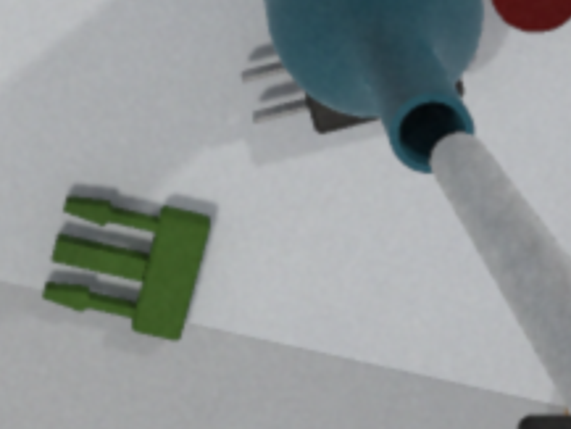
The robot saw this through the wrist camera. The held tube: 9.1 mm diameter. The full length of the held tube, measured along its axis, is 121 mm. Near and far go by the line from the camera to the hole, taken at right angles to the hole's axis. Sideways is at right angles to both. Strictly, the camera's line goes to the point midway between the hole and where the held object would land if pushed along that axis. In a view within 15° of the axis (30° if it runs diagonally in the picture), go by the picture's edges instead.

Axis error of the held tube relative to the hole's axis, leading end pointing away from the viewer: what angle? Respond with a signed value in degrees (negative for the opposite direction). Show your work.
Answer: Leading end at [460, 162]
50 mm back along its center line: [550, 297]
If it were straight, that would be at [550, 343]
The difference has a component of 40.5 px toward the viewer
At about 8.06 px/mm, that's 40.5 / 8.06 = 5.0 mm
Its rear end leans asin(5.0 / 50) = 6° that way, so its leading end points away from the viewer
So: 6
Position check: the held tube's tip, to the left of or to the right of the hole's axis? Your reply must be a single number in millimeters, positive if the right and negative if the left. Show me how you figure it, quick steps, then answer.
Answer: Leading end at [460, 162], hole at [432, 133]
Gap along the axis ≈ 12.2 mm
Pushed straight in, it lands at [445, 131]
Its miss has a component of 12.9 px to the right
Scale that way ≈ 6.2 px/mm
Offset = 12.9 / 6.2 = 2.1 mm
So: 2.1
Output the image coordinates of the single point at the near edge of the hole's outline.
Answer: [418, 104]
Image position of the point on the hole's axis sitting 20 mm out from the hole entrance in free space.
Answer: [456, 186]
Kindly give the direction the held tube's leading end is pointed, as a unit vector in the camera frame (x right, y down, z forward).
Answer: [0.00, -0.09, 1.00]
